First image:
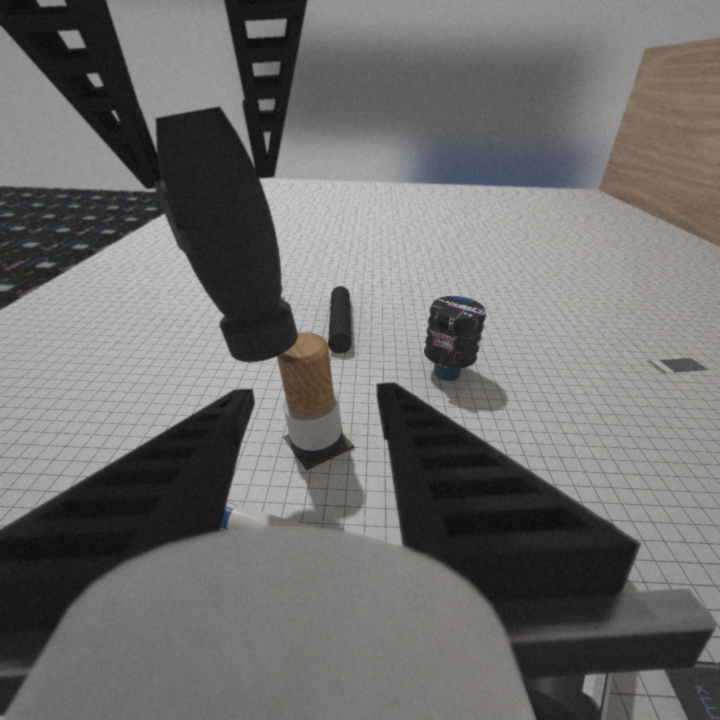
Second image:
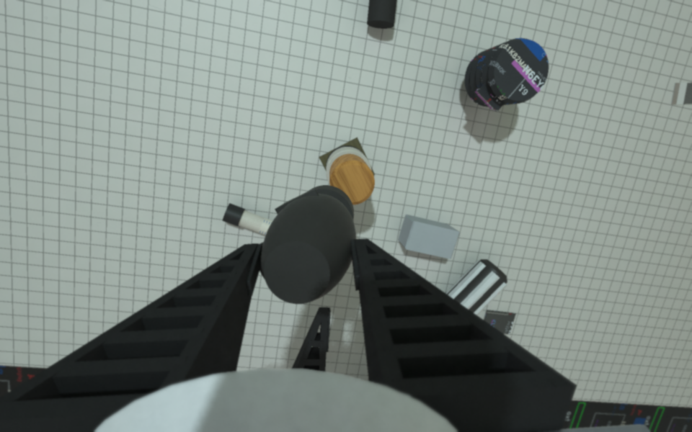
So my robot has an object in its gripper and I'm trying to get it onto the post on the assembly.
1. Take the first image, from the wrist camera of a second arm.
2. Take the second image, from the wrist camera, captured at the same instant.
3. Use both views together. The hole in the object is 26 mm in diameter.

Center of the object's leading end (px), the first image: (264, 342)
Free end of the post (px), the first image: (301, 344)
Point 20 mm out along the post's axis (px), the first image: (295, 306)
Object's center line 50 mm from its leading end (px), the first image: (225, 224)
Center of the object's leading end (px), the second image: (325, 213)
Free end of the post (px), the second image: (352, 183)
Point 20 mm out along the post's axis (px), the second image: (355, 191)
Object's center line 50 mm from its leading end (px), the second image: (312, 240)
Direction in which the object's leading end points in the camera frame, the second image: [0.05, -0.22, 0.98]
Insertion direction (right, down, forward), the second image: [-0.04, -0.27, 0.96]
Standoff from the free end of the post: 12 mm
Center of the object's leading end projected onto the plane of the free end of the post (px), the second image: (326, 207)
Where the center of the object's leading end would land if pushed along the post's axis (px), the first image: (269, 364)
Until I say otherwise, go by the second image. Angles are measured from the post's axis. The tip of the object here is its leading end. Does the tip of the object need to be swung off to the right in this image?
No.
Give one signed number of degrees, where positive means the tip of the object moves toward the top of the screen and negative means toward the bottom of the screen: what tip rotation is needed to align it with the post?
3
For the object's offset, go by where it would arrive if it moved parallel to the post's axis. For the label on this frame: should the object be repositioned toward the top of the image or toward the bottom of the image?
Top
